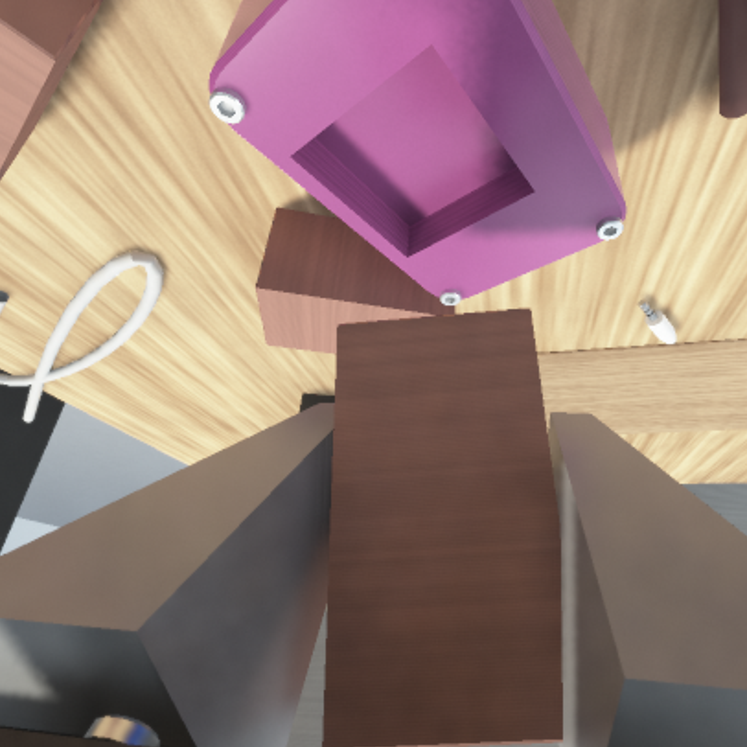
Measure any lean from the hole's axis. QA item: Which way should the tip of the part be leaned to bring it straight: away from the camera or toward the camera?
The tip should be leaned 6° away from the camera.
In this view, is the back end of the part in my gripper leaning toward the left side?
No
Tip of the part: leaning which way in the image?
Left
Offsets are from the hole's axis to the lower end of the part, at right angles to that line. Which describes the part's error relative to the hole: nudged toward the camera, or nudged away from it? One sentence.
It's nudged away from the camera.
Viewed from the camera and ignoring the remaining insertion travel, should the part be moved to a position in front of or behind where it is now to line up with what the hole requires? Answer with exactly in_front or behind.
in_front
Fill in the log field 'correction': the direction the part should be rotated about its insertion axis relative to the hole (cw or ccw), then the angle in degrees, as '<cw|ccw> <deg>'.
ccw 32
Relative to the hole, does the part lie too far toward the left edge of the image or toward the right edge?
It lies too far toward the right edge.
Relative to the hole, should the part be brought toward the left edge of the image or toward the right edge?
It should be brought toward the left edge.
